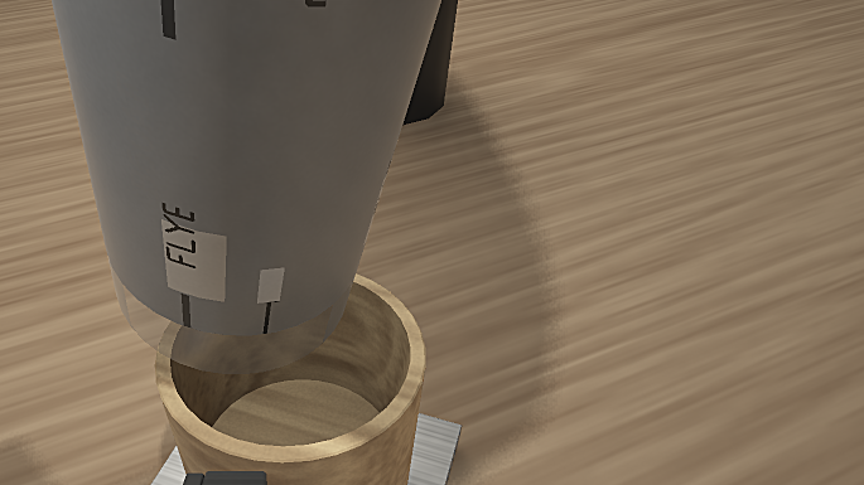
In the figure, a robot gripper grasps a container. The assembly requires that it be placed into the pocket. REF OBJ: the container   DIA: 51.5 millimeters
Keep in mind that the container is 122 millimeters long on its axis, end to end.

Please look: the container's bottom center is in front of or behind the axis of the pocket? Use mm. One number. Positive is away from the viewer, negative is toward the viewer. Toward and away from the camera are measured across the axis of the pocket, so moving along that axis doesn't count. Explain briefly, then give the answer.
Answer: Bottom at (234, 279), pocket at (290, 346)
Gap along the axis ≈ 8.8 mm
Pushed straight in, it lands at (239, 307)
Its miss has a component of 44.5 px away from the viewer
Scale that way ≈ 3.05 px/mm
Offset = 44.5 / 3.05 = 14.6 mm
Answer: 14.6
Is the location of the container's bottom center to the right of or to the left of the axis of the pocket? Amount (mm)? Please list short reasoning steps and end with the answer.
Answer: Bottom at (234, 279), pocket at (290, 346)
Gap along the axis ≈ 8.8 mm
Pushed straight in, it lands at (239, 307)
Its miss has a component of 46.2 px to the left
Scale that way ≈ 4.4 px/mm
Offset = 46.2 / 4.4 = 10.5 mm
Answer: 10.5 mm left
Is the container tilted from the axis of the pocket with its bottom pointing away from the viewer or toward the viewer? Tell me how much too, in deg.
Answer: 13° away
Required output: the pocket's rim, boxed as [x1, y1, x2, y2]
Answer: [171, 271, 409, 446]
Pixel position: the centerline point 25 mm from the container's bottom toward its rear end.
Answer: (238, 198)
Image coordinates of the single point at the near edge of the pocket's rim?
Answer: (306, 444)
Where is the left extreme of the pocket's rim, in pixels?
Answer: (170, 361)
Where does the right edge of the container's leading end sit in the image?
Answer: (336, 276)
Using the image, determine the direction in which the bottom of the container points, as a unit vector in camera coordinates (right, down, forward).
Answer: [-0.15, 0.53, 0.83]
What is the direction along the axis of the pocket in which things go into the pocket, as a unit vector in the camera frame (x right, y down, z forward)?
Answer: [0.02, 0.70, 0.72]
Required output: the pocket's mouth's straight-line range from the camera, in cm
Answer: 13.6 cm
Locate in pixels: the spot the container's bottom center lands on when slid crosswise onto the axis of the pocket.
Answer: (288, 317)
